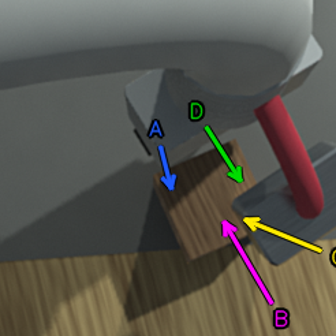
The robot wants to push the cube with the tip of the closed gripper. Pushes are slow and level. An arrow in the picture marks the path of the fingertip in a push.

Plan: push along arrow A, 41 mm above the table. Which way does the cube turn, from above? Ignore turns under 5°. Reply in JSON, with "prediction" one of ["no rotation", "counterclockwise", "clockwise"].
{"prediction": "counterclockwise"}
